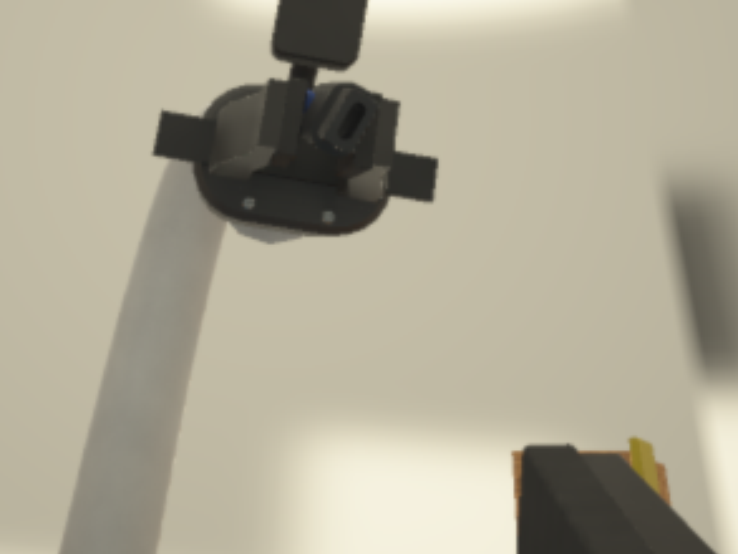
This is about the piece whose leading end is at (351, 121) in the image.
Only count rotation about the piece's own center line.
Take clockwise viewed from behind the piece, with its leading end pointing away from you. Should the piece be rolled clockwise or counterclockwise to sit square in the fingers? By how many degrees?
Clockwise, 20 deg
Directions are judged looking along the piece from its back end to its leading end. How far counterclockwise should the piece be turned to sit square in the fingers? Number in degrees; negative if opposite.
-20
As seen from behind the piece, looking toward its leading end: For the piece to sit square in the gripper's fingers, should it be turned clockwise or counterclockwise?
Clockwise
